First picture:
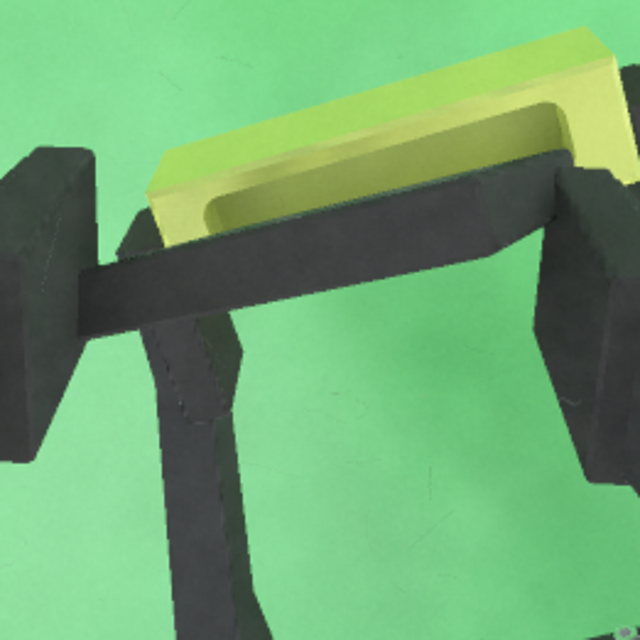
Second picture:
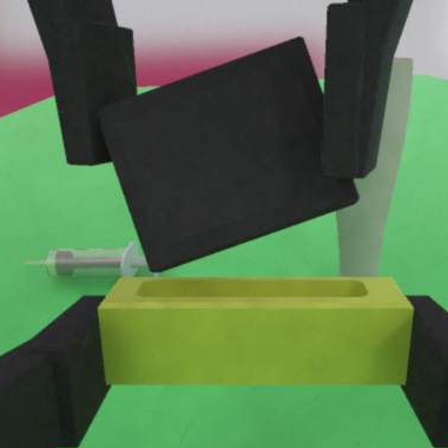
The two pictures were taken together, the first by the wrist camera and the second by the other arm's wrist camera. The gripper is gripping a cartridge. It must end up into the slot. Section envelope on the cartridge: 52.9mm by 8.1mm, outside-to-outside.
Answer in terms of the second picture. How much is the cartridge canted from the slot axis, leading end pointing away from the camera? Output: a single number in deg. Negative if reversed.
-21

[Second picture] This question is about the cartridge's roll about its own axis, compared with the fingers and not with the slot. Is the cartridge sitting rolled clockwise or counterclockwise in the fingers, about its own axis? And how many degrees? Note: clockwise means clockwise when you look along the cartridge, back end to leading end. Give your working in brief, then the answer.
Across its leading end, its midline runs from (155, 272) to (356, 202)
Square in the fingers, that would run from (167, 272) to (356, 198)
So it's rolled about 18° counterclockwise
Final answer: Counterclockwise, 18 degrees

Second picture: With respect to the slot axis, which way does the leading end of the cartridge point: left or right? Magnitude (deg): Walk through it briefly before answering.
Leading end at (255, 237)
30 mm back along its center line: (215, 122)
If it were straight, that would be at (255, 108)
The difference has a component of 41.9 px left
At about 4.27 px/mm, that's 41.9 / 4.27 = 9.8 mm
Its back end leans asin(9.8 / 30) = 19° that way, so its leading end points right
Final answer: Right, 19 degrees

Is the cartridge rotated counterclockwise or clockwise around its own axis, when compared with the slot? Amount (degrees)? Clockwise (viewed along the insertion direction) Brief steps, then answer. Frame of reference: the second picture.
Across its leading end, its midline runs from (155, 272) to (356, 202)
Matched to the slot, that would run from (156, 272) to (356, 202)
So it's rolled about 1° counterclockwise
Final answer: Counterclockwise, 1 degree

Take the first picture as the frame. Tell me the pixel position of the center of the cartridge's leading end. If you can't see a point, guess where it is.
(396, 218)

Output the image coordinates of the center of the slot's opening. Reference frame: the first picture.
(387, 186)

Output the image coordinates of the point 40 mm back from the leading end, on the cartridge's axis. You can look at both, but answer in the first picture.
(261, 265)

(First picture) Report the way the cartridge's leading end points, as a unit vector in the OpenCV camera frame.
[0.42, -0.08, 0.91]

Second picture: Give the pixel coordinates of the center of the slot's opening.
(252, 288)

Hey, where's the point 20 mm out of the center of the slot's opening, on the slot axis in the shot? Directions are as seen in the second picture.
(252, 209)

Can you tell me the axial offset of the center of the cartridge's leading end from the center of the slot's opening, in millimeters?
13.0 mm

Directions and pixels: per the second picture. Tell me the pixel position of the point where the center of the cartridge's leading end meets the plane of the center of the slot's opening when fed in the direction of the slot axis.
(255, 288)

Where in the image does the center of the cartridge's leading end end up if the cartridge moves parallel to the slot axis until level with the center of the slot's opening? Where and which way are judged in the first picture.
(392, 185)

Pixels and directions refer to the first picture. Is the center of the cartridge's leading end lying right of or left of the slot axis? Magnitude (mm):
Right, 0.7 mm

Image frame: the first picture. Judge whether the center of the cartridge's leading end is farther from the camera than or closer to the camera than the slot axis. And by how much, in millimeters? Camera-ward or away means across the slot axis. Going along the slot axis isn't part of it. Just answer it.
Closer, 0.1 mm
